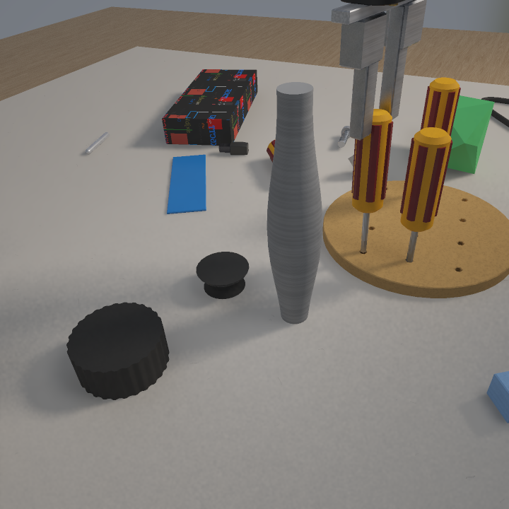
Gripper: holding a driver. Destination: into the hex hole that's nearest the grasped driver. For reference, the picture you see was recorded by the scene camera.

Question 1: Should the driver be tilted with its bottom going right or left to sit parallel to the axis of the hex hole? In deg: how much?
1.2 degrees left
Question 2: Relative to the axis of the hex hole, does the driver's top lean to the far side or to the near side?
far side
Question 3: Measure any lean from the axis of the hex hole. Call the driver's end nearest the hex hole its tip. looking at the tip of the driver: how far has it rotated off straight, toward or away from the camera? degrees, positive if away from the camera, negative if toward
-5.5°
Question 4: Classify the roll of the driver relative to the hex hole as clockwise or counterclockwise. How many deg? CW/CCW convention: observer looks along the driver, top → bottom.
Unclear from this view: probably between 47.0 degrees clockwise and 15.0 degrees counterclockwise. A closer look or another angle would help.
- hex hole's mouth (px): (363, 251)
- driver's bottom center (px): (363, 251)
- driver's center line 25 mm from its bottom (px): (365, 221)
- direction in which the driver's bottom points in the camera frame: [0.04, 0.85, 0.53]
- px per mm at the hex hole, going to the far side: 0.8
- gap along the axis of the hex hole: 0 mm
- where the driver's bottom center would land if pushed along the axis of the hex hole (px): (363, 251)
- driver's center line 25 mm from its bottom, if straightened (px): (366, 223)
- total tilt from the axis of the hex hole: 5.7 degrees
